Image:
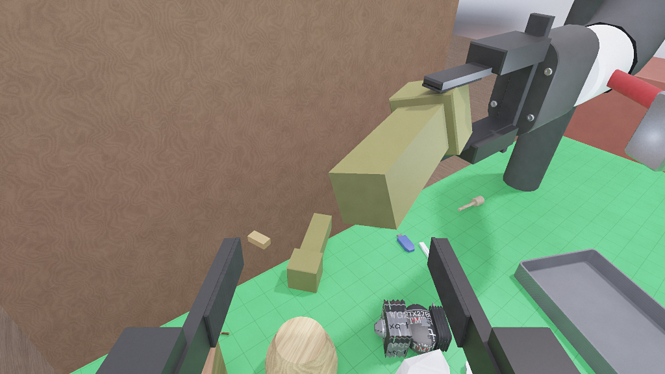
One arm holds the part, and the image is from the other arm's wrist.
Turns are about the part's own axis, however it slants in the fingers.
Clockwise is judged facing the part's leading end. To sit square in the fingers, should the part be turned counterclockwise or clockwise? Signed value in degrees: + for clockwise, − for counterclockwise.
18

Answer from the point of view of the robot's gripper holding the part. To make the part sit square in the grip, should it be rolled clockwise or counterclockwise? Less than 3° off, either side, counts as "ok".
counterclockwise
